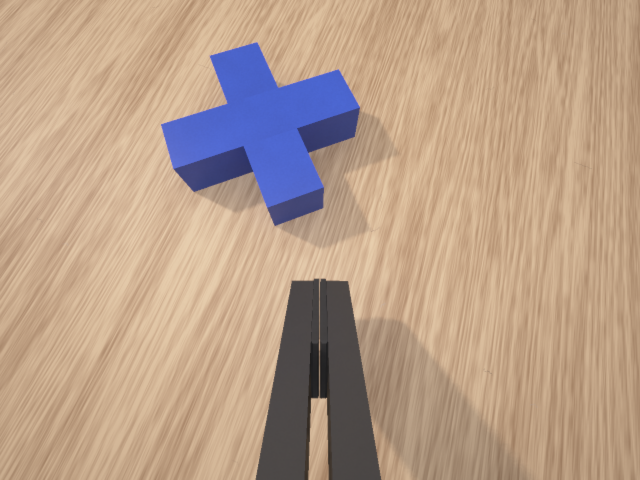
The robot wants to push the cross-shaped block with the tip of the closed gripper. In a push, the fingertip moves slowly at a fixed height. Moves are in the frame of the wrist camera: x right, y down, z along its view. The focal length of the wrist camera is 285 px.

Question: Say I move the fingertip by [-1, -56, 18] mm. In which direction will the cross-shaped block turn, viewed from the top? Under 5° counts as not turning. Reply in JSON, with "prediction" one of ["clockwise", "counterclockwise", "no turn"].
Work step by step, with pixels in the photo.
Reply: The push goes from [319, 302] to [316, 161].
In the photo, it goes mostly up.
The center of mass is at [265, 131]. Projected to the push's height, it's at [263, 124].
The push's line passes right of the center of mass.
Pushing up, right of the center of mass, turns it counterclockwise.
Answer: {"prediction": "counterclockwise"}

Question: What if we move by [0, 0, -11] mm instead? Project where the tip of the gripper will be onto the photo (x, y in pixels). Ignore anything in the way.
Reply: [319, 310]

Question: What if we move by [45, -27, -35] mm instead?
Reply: [508, 223]

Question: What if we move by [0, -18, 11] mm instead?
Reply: [321, 251]
